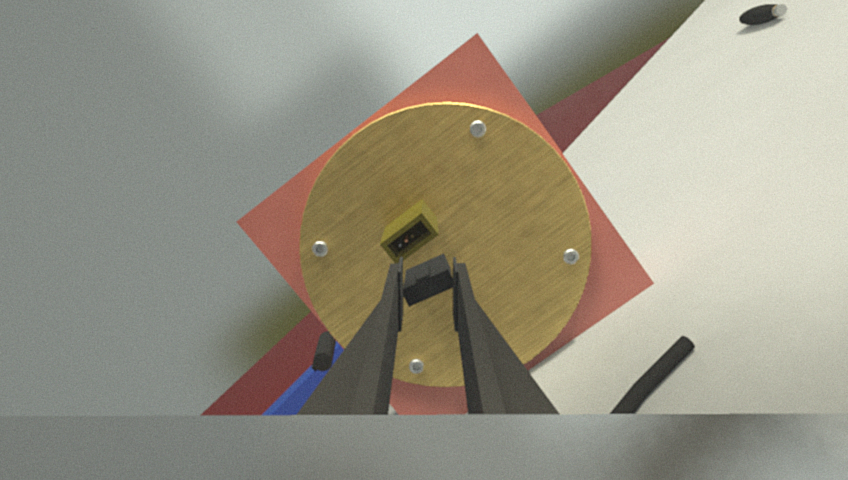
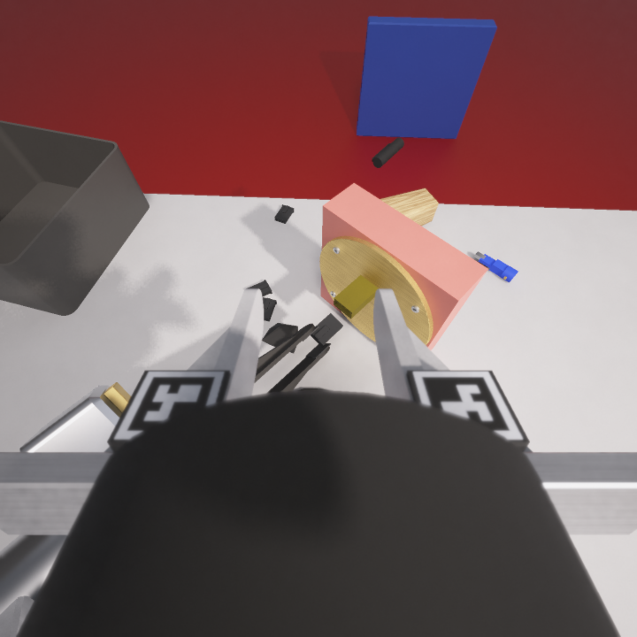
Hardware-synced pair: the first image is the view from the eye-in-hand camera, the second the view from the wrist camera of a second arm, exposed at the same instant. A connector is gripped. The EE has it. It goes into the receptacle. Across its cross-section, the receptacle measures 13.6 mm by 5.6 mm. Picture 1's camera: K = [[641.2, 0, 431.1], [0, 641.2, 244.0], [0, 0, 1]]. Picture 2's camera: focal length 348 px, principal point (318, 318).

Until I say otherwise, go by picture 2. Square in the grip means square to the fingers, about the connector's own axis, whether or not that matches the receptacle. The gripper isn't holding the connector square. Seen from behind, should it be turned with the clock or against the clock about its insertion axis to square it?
It should be turned with the clock.

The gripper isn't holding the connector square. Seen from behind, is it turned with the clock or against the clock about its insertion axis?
It's turned against the clock.

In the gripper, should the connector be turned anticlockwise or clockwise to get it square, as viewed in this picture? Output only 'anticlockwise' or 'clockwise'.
clockwise

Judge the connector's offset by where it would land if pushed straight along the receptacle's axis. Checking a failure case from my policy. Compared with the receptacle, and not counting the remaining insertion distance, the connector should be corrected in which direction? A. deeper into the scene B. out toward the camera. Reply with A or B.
B

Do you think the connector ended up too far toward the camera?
No

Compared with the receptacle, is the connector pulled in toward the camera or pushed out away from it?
Pushed out

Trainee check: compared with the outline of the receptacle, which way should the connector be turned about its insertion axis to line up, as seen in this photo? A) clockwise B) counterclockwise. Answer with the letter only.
B

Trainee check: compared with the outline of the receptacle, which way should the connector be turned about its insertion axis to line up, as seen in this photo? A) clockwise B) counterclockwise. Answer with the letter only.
B

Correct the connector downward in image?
No
